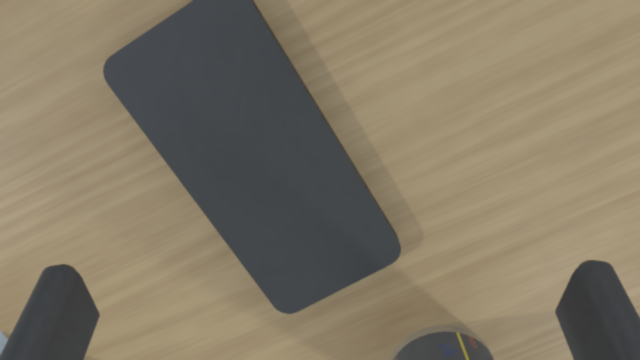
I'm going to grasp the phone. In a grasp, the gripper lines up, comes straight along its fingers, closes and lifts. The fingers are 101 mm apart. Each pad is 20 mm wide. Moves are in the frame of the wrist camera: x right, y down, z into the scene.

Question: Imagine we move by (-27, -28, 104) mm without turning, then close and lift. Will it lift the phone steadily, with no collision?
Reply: No.
